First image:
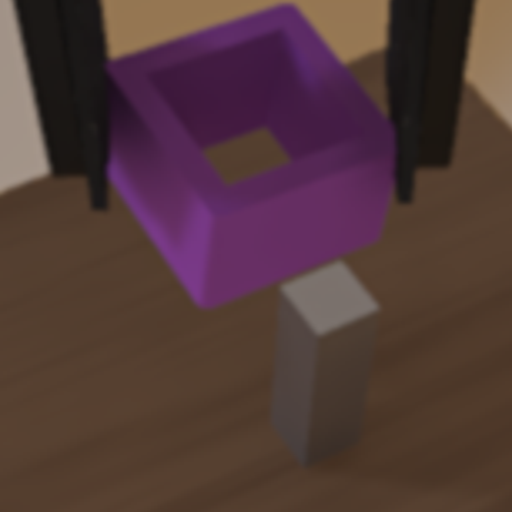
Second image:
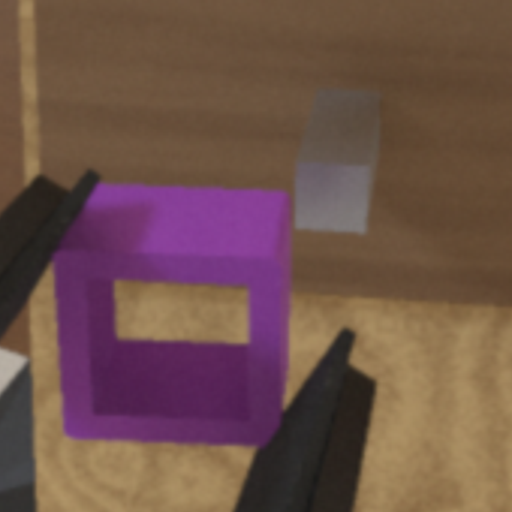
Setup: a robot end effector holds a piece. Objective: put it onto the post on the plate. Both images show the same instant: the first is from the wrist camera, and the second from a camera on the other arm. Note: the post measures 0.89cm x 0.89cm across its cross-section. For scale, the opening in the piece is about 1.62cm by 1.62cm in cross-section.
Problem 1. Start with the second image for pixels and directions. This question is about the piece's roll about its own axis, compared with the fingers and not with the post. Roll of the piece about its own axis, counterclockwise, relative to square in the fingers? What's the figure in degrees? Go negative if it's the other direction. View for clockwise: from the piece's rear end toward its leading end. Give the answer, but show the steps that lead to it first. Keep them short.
Across its leading end, its midline runs from (85, 273) to (290, 282)
Square in the fingers, that would run from (96, 229) to (276, 325)
So it's rolled about 30° counterclockwise
Answer: 30
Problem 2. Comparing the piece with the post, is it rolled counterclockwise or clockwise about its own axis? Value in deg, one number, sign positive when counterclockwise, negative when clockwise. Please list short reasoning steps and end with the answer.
Across its leading end, its midline runs from (85, 273) to (290, 282)
Matched to the post, that would run from (85, 273) to (290, 283)
So it's rolled about 1° counterclockwise
Answer: 1
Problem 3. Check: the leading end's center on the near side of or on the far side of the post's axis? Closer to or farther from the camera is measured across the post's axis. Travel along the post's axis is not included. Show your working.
The second image: leading end at (187, 278), post at (331, 197)
The first image: leading end at (240, 201), post at (329, 297)
Let g be the gap along the axis, d the offset away from the second image's camera, and s the offset to the right in the second image
s ≈ -13.1 mm
In the second image it looks 11.9 mm out along the axis: 0.39 g + 0.92 d + 0.08 s = 11.9
In the first image it looks 9.1 mm out along the axis: 0.66 g - 0.7 d + 0.29 s = 9.1
Solving: g = 23.8 mm, d = 4.0 mm
Answer: Far side
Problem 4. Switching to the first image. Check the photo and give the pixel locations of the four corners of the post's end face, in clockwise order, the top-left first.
(280, 286), (341, 260), (379, 308), (318, 335)
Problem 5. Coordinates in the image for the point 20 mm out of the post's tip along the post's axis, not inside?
(342, 180)
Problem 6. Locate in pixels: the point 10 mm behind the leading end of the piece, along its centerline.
(250, 136)
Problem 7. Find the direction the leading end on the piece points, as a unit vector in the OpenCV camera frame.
[-0.14, 0.52, 0.84]
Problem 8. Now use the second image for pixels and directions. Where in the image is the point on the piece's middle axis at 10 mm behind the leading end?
(175, 327)
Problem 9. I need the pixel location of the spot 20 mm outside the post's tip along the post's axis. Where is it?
(316, 267)
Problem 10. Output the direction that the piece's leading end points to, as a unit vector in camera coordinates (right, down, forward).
[0.05, -0.41, 0.91]
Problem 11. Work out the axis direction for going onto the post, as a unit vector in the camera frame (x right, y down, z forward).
[0.08, -0.34, 0.94]
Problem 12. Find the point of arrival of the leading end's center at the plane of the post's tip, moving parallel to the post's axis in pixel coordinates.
(220, 194)
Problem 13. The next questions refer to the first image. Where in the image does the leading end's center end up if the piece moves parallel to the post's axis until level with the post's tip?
(235, 342)
